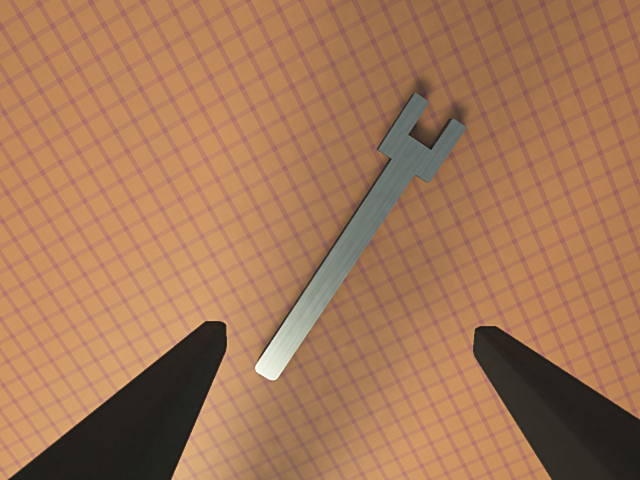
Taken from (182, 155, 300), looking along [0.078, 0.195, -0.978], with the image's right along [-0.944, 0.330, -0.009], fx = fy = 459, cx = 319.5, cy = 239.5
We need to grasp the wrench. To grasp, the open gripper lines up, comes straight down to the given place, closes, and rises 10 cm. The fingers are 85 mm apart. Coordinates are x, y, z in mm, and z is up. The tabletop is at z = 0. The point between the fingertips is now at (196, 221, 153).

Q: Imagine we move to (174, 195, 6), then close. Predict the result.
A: It swings in the fingers, since they grip too far from its center of mass.

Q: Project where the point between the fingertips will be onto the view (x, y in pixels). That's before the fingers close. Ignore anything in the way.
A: (356, 197)

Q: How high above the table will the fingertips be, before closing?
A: 6 mm

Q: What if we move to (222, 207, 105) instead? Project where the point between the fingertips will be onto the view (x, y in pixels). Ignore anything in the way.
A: (277, 283)

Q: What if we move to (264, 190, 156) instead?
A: (129, 322)

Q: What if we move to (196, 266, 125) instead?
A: (380, 406)

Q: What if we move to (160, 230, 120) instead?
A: (434, 299)

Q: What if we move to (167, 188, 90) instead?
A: (379, 198)

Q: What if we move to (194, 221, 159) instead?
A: (356, 344)
